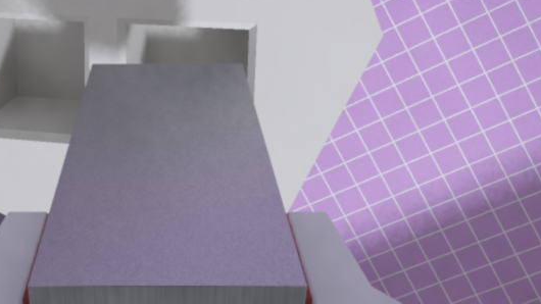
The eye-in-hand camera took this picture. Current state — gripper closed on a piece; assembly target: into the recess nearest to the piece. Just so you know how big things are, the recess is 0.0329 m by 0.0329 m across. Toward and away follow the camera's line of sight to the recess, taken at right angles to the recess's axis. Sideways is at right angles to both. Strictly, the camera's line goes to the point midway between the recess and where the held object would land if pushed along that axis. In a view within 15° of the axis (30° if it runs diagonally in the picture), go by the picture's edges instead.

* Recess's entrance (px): x=184, y=88
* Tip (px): x=167, y=128
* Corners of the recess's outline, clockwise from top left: x=124, y=25, x=249, y=31, x=244, y=151, x=124, y=141
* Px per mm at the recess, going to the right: 3.8
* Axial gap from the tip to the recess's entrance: 28 mm
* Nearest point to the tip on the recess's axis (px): x=167, y=128
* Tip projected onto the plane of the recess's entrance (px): x=184, y=88
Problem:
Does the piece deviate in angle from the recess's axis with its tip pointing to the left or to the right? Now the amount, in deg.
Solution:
Left, 12.3°
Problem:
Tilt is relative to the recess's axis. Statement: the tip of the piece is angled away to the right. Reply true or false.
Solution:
false
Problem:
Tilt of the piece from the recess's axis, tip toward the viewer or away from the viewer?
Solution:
Toward
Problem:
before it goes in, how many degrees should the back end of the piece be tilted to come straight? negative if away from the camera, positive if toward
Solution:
+6.4°
